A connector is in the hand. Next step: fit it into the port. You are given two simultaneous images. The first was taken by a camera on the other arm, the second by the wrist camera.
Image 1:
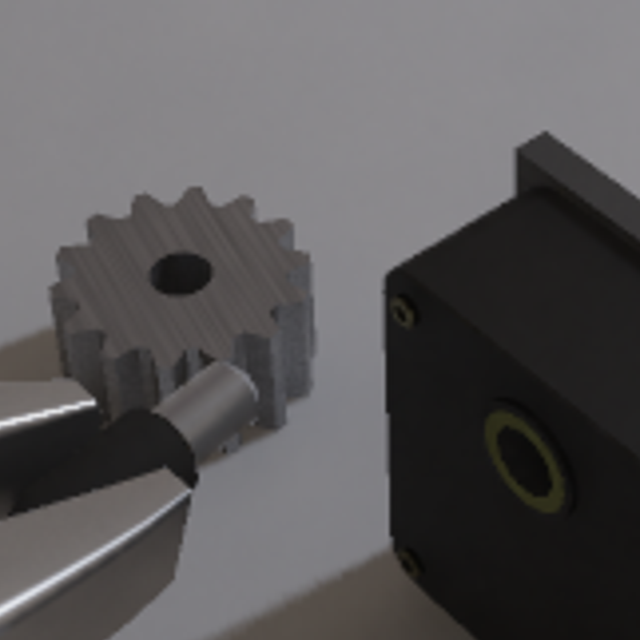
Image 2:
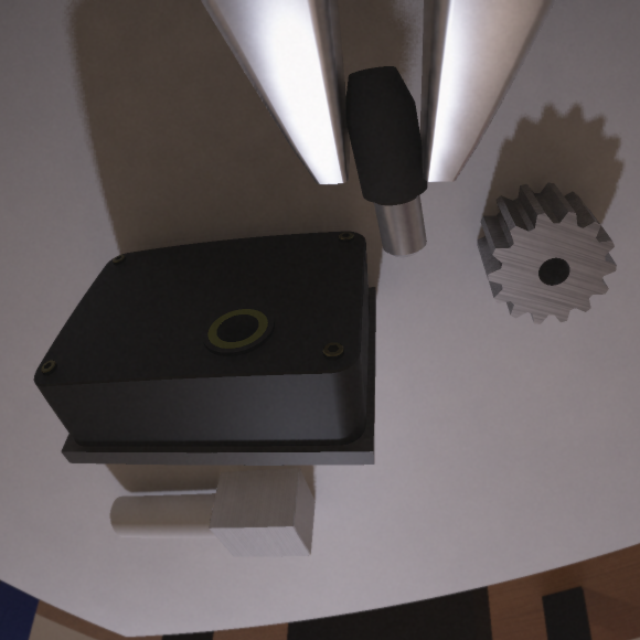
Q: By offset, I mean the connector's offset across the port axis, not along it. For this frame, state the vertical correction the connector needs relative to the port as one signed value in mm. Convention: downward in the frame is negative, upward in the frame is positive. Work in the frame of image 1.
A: -26.6 mm

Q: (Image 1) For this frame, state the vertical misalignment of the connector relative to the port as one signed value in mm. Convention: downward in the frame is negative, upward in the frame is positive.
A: +26.6 mm

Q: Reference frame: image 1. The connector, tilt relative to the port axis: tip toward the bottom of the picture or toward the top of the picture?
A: Up

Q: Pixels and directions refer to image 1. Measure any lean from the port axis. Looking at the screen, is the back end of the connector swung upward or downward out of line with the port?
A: downward

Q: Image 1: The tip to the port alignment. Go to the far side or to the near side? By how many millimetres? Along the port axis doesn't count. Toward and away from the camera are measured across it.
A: Near side, 27.4 mm

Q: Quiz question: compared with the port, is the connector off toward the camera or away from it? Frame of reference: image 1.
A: Away from it

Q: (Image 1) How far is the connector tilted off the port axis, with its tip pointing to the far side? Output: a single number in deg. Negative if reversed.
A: 5

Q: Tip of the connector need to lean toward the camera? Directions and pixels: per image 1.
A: Yes
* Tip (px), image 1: (240, 386)
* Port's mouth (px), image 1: (524, 461)
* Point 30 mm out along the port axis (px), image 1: (328, 593)
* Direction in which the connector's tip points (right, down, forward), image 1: [0.62, -0.53, 0.58]
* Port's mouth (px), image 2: (237, 327)
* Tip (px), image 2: (405, 249)
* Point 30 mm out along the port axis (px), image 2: (206, 207)
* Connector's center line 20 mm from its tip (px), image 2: (389, 161)
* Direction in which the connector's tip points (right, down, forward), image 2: [0.18, 0.63, 0.75]
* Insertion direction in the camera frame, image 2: [0.03, 0.64, 0.77]
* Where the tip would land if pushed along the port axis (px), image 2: (405, 303)
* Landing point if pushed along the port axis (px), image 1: (328, 333)

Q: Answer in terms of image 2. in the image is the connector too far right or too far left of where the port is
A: too far right
